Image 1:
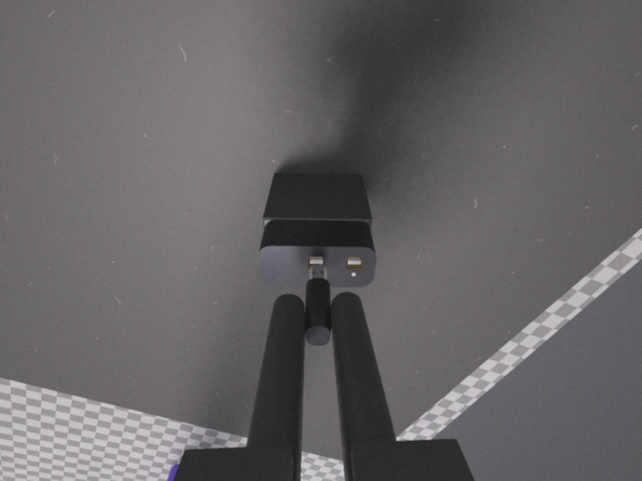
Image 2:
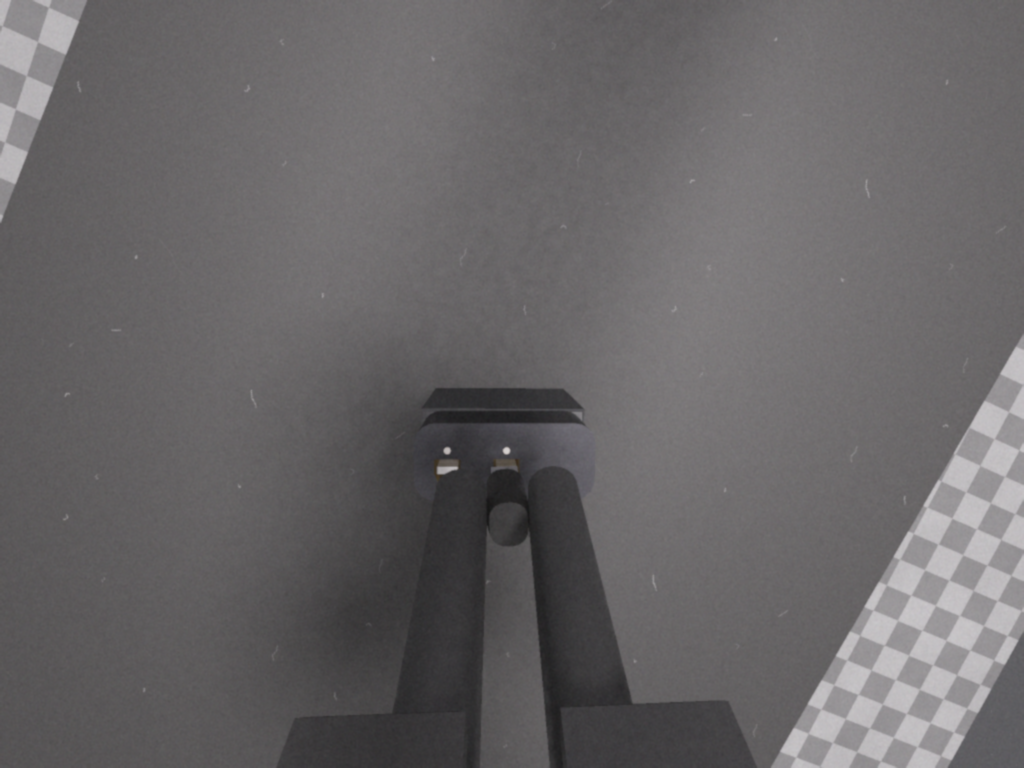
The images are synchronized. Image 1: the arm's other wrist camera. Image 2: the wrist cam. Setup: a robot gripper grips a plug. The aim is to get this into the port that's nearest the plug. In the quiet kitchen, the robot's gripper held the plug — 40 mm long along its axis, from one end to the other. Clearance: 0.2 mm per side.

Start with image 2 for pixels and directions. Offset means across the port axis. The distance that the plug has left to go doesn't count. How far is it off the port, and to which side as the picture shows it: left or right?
0.9 mm to the left
